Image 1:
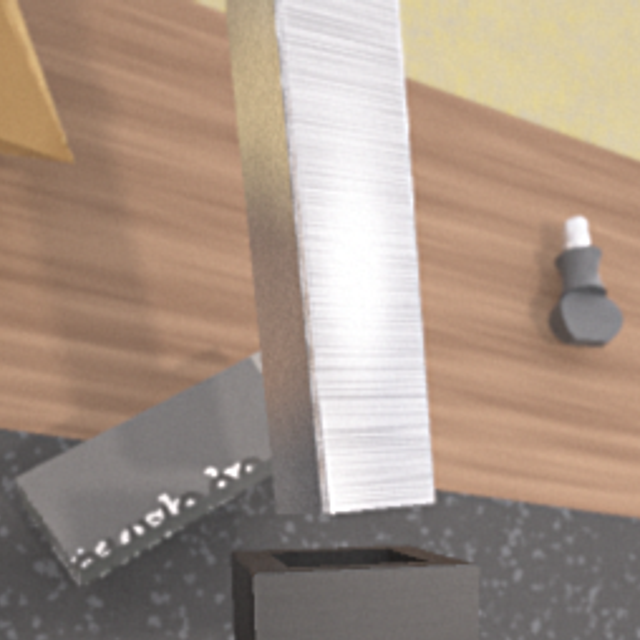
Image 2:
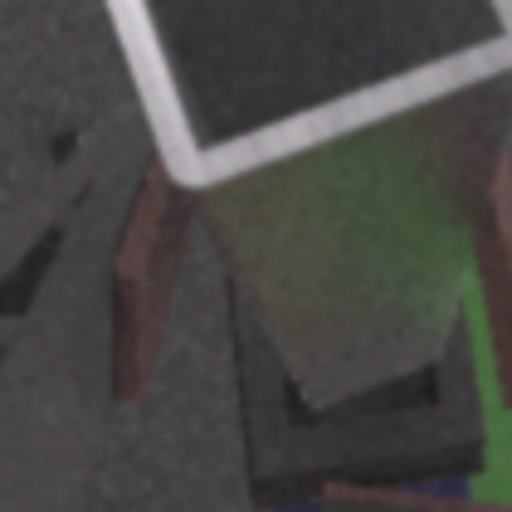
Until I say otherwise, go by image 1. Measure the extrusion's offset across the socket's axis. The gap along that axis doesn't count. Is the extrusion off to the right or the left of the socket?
It's off to the right.
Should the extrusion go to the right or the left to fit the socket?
It should go to the left.
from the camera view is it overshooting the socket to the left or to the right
to the right
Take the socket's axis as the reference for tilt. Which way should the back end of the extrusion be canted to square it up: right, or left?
It should be canted right.
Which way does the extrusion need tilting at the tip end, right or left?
Left
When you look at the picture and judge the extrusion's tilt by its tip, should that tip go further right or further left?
The tip should go further left.
